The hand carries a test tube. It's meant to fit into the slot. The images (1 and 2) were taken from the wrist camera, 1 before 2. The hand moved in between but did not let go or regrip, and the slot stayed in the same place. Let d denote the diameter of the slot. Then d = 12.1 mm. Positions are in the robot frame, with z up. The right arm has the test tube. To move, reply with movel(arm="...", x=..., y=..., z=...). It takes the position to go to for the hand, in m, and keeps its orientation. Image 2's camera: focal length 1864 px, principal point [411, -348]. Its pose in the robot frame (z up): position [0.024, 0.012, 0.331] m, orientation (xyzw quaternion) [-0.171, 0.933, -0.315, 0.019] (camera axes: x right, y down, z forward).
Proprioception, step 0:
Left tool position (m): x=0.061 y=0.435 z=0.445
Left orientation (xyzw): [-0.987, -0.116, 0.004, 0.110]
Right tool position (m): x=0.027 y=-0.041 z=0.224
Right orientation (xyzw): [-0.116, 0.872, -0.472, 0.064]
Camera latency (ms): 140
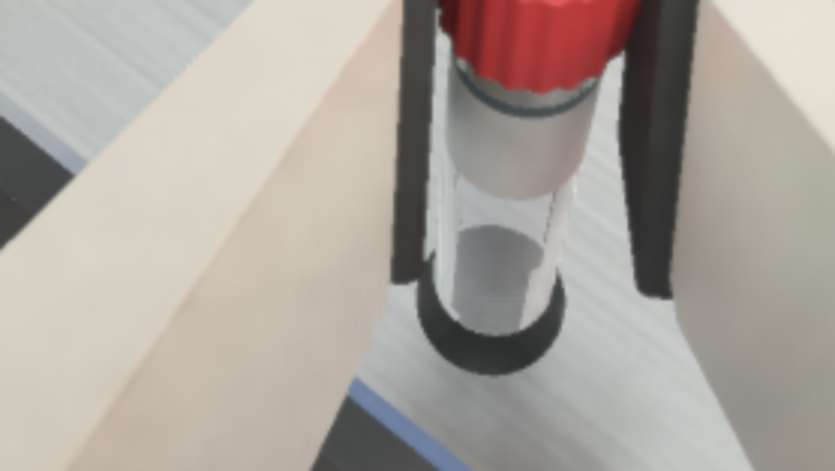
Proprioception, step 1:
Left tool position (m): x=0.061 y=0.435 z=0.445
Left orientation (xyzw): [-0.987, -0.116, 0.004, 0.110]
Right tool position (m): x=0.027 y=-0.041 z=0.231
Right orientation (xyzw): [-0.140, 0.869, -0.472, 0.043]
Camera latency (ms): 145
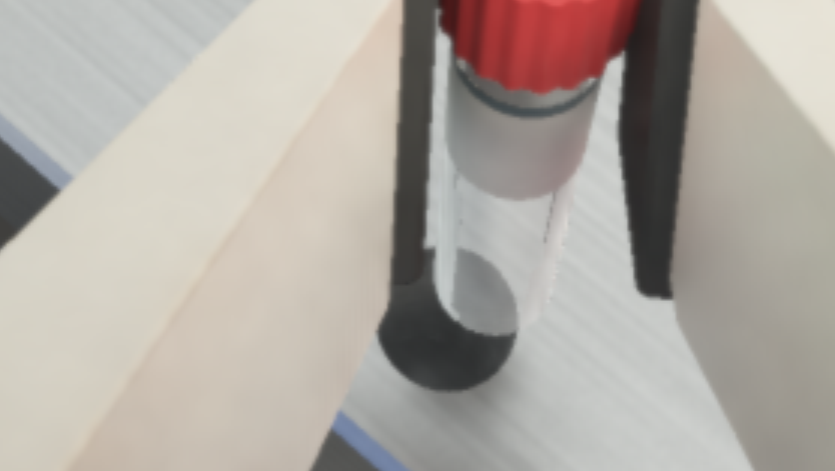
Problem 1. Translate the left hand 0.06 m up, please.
movel(arm="left", x=0.061, y=0.435, z=0.505)
